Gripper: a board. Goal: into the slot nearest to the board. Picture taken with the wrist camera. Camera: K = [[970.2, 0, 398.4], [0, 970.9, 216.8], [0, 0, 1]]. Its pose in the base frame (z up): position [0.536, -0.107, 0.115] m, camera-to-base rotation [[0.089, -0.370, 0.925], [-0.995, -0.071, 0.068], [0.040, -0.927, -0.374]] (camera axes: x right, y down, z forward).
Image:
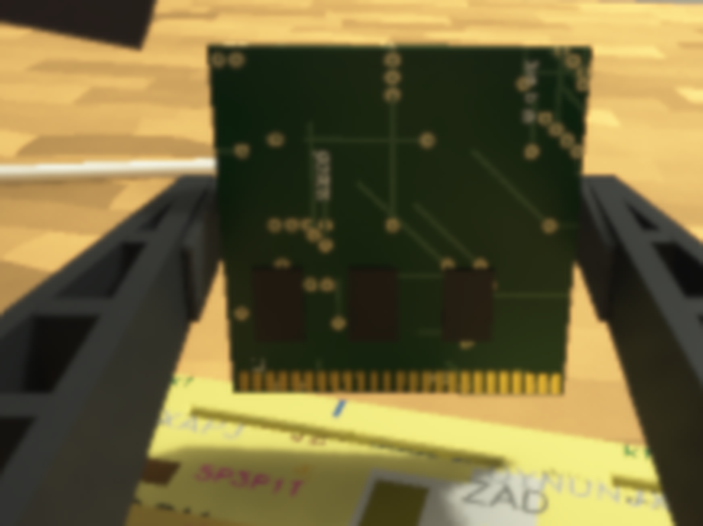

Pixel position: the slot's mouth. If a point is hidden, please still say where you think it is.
(340,435)
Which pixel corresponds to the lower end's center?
(398,392)
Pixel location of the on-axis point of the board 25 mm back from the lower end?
(398,246)
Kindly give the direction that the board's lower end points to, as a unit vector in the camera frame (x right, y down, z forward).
[0.00, 0.92, 0.40]
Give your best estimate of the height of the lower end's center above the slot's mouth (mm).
9.2
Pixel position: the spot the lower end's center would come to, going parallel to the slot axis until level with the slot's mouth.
(395,441)
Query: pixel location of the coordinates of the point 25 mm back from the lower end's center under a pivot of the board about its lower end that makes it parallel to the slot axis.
(404,245)
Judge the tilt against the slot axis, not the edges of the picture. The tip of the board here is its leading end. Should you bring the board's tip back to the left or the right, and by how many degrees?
The left, 2°
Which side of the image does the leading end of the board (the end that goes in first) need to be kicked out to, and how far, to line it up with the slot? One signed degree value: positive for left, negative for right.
2°
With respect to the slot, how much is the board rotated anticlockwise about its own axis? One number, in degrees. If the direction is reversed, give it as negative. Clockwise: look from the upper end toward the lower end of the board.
12
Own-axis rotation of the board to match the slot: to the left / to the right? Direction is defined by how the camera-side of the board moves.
left
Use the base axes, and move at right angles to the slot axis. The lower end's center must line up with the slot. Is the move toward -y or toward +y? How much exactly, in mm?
9.0 mm +y
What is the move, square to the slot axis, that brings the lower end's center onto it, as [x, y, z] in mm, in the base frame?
[0.4, 9.0, 0.0]
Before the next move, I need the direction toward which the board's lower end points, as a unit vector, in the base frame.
[0.03, -0.03, -1.00]
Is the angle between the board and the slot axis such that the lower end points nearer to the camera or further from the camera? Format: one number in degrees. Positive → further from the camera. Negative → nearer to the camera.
1
